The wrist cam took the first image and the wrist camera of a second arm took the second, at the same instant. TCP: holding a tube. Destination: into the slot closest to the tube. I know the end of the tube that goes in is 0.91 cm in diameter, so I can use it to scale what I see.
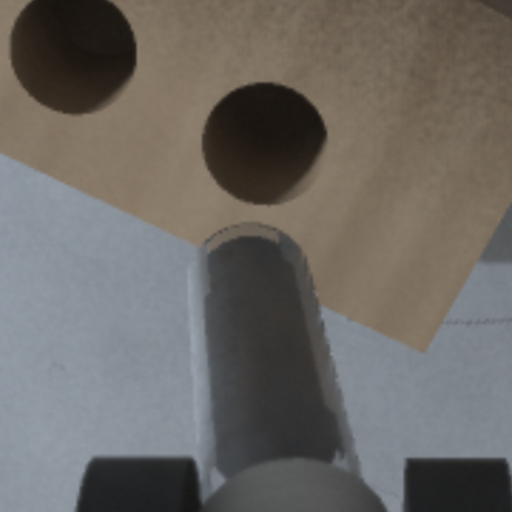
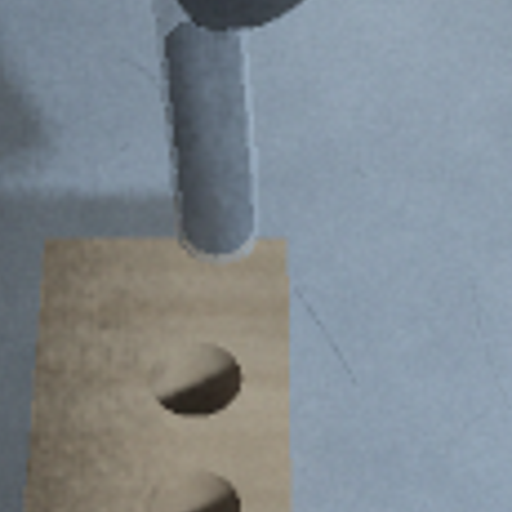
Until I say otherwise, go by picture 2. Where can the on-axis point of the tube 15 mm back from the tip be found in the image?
(210, 135)
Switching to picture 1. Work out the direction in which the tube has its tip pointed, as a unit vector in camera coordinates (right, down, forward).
[-0.06, -0.41, 0.91]
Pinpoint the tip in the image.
(248, 277)
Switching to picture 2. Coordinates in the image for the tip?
(219, 237)
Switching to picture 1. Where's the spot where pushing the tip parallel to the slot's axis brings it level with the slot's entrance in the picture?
(264, 183)
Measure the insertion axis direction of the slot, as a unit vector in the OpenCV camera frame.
[0.05, -0.41, 0.91]
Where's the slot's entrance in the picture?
(265, 144)
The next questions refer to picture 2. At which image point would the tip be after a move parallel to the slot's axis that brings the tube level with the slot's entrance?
(222, 368)
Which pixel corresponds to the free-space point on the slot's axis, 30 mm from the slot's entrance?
(189, 209)
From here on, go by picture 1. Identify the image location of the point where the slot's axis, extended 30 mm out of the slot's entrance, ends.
(243, 262)
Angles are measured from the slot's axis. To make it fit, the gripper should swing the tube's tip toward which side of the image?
Right
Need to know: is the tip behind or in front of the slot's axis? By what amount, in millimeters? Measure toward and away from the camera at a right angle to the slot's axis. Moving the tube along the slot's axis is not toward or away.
3.4 mm behind
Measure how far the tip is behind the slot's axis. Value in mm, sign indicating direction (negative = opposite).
3.4
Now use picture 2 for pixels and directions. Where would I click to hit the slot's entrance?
(195, 378)
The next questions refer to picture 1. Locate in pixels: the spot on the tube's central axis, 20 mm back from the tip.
(265, 386)
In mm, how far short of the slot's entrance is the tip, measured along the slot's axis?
23.6 mm
